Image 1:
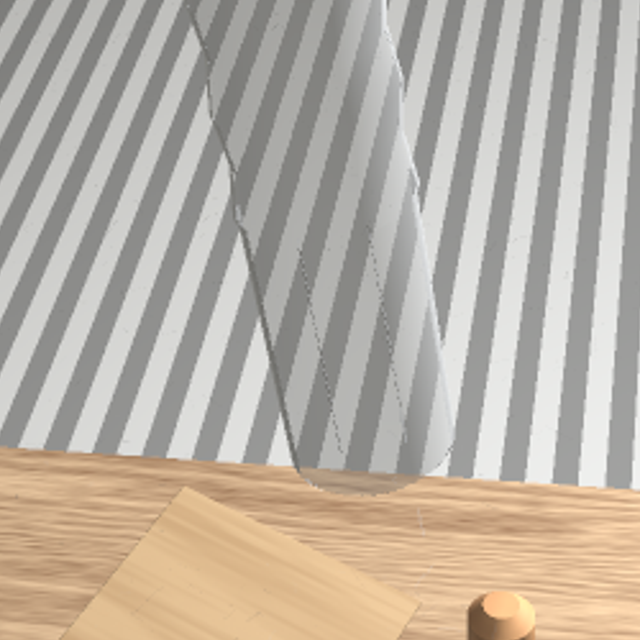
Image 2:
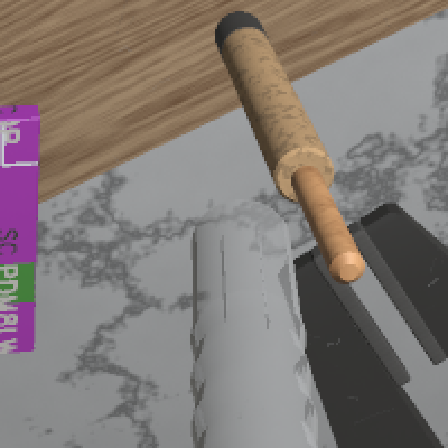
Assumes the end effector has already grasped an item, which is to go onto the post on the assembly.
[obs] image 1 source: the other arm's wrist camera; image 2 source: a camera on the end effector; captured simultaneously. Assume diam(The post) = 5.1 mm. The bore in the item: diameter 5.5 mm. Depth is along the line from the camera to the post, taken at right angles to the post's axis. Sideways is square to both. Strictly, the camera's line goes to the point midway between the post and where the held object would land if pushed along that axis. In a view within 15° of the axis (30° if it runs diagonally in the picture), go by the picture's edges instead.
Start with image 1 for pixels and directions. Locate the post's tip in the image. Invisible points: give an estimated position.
[501, 604]

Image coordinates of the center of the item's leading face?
[373, 442]

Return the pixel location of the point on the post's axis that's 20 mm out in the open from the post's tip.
[505, 386]

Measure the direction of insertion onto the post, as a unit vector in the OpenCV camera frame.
[0.02, 0.87, 0.50]

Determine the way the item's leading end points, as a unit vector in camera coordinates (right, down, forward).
[0.14, 0.86, 0.48]

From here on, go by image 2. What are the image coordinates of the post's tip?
[349, 272]

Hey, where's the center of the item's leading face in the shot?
[241, 241]

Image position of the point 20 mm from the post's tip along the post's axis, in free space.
[383, 346]

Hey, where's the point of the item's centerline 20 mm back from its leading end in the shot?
[247, 324]

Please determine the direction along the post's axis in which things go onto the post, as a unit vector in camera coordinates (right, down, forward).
[-0.12, -0.40, 0.91]

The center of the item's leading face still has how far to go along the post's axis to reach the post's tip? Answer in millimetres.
3 mm

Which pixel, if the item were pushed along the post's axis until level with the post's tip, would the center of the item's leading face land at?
[237, 231]

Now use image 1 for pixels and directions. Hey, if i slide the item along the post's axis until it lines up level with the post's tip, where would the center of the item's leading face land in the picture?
[374, 473]

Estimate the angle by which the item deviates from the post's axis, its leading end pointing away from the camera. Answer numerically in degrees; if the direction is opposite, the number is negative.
-0.6

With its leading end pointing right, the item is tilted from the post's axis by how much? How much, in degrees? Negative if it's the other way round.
7.0

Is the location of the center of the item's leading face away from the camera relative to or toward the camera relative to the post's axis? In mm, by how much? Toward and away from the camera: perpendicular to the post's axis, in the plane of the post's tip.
15 mm away

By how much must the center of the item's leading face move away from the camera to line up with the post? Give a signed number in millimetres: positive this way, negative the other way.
-15

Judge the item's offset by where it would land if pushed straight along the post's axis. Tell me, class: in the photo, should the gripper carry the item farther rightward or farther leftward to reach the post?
It should carry it farther rightward.

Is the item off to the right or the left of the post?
It's off to the left.
